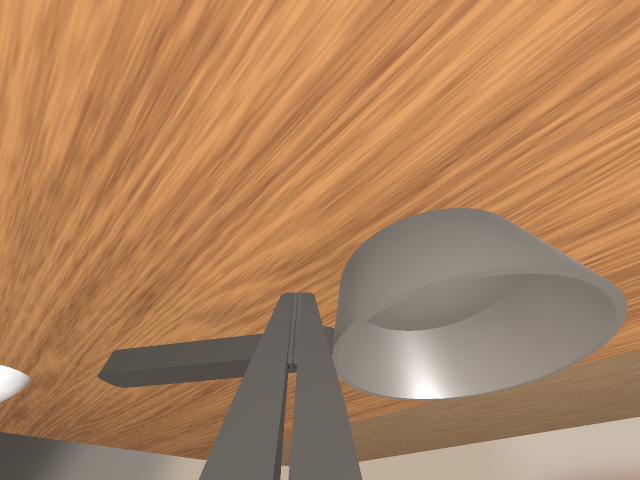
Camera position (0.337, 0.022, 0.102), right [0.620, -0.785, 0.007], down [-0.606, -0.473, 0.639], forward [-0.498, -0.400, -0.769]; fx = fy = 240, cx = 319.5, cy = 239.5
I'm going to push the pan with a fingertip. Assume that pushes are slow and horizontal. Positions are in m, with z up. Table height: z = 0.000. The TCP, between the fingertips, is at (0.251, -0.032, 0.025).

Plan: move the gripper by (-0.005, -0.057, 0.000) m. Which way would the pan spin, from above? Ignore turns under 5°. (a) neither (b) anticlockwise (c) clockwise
b
